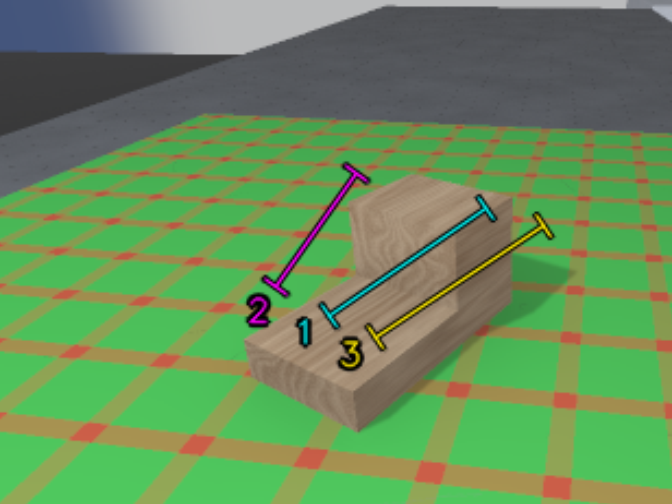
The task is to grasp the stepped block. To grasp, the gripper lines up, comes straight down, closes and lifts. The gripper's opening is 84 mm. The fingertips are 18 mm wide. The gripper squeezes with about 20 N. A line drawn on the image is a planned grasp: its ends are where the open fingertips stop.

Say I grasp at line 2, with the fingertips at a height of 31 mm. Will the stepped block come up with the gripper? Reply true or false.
false
